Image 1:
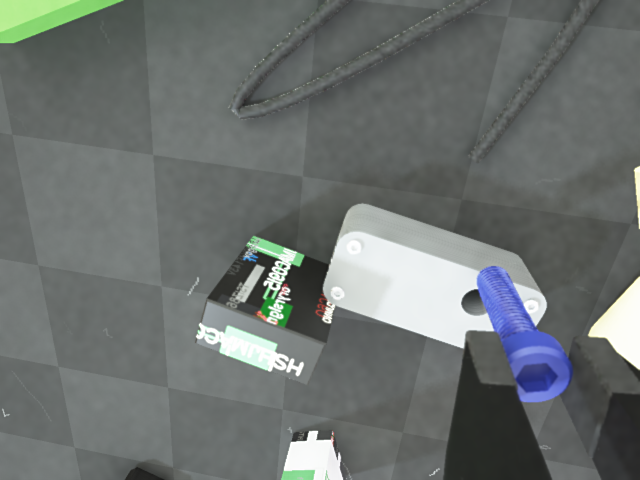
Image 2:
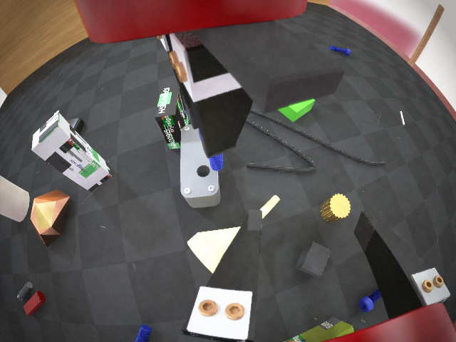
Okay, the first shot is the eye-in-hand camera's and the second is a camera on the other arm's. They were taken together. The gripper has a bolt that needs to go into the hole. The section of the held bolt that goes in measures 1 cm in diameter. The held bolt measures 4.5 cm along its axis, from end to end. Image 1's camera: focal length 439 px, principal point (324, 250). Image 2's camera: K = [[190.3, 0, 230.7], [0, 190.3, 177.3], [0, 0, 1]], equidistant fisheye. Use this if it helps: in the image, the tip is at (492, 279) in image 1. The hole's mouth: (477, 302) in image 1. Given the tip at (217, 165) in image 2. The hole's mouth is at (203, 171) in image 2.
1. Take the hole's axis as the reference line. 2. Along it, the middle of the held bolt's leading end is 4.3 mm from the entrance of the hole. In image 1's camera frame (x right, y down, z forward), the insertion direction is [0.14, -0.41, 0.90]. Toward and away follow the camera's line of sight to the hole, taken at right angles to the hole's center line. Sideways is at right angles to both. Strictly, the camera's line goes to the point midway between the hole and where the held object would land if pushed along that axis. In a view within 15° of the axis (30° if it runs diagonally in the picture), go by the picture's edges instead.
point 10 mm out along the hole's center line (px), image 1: (483, 319)
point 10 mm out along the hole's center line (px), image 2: (201, 165)
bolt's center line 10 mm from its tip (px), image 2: (216, 159)
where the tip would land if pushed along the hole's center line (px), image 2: (217, 168)
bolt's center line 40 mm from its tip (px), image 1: (529, 362)
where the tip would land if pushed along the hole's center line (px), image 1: (489, 273)

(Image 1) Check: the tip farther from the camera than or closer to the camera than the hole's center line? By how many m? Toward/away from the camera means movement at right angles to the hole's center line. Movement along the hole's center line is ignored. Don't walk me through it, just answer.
closer, 0.0092 m

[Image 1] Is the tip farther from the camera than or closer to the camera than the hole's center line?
closer

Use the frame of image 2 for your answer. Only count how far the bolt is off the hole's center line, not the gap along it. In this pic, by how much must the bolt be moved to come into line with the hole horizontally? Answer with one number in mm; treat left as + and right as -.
+11.4 mm
